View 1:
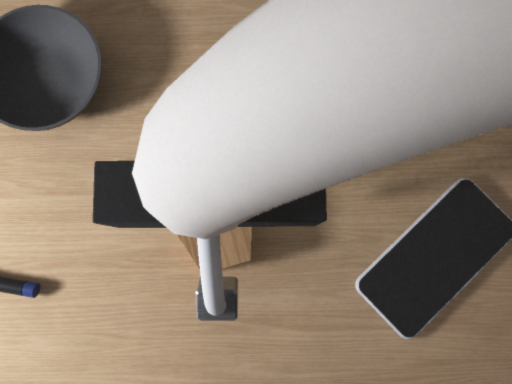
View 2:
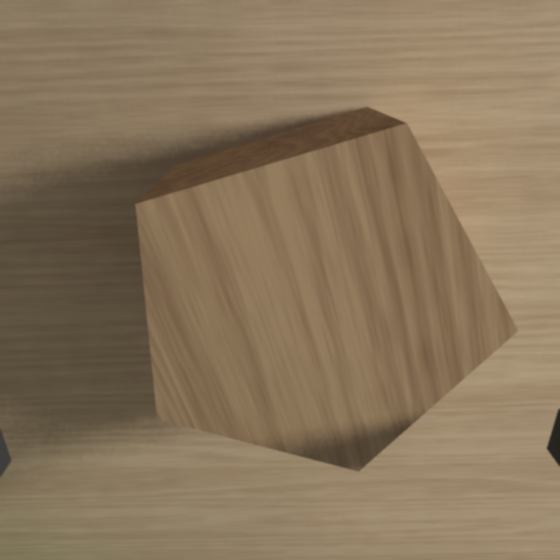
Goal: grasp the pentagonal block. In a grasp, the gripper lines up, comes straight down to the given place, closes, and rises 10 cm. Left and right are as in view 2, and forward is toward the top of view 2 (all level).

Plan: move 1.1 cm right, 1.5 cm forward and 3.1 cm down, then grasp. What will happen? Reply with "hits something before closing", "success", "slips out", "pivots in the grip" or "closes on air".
success

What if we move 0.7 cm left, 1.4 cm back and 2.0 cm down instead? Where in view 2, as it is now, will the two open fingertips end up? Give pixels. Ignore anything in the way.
[34, 425] and [468, 416]
